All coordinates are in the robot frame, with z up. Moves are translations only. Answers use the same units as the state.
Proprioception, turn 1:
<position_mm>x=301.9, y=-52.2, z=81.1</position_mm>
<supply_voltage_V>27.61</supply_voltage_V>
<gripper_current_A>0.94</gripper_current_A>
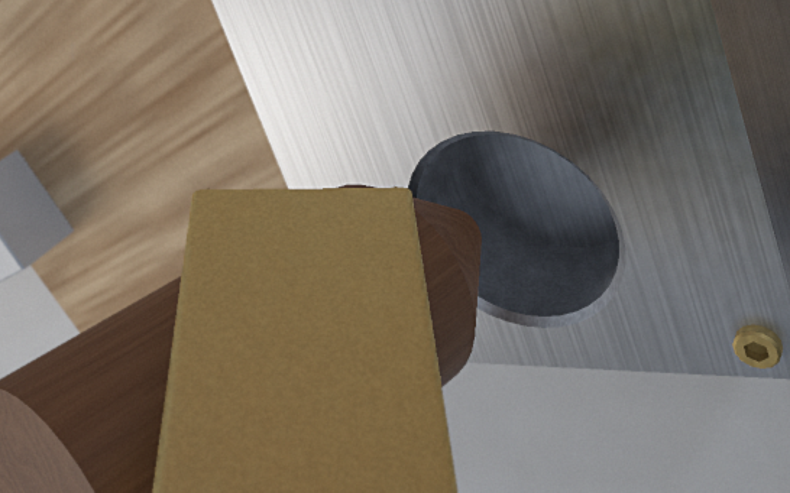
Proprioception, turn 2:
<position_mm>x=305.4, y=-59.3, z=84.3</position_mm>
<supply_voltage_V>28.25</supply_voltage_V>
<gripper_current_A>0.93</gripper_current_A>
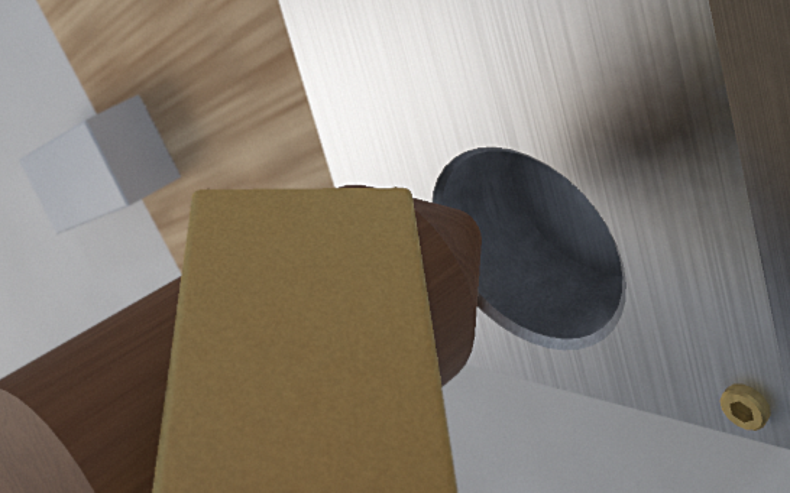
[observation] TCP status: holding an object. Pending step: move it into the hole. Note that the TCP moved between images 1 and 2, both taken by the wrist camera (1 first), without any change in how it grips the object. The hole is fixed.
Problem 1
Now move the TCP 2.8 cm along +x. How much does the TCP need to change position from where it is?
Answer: x=28.0, y=0.0, z=0.0
